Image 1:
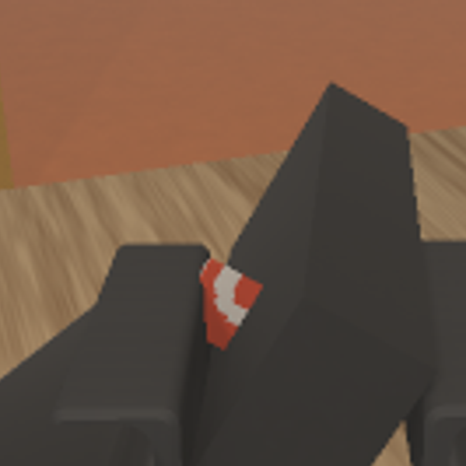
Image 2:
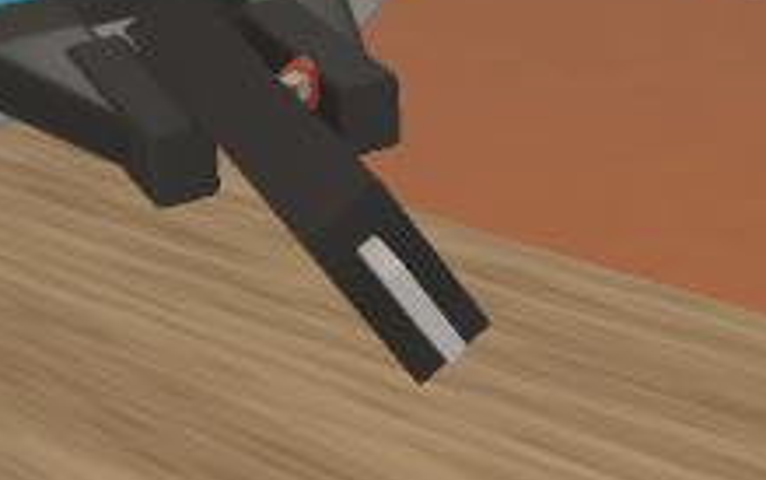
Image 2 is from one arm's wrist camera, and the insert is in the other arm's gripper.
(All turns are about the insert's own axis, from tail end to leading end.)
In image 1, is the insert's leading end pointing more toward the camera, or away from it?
Away
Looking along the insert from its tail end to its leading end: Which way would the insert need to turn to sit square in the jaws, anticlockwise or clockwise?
Anticlockwise
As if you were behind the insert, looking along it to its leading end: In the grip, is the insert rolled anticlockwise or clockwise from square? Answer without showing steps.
Clockwise
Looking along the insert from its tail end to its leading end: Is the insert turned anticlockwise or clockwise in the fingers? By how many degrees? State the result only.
Clockwise, 30°
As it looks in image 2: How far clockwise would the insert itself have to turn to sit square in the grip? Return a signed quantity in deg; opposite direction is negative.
30
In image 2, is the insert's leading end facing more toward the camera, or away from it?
Toward
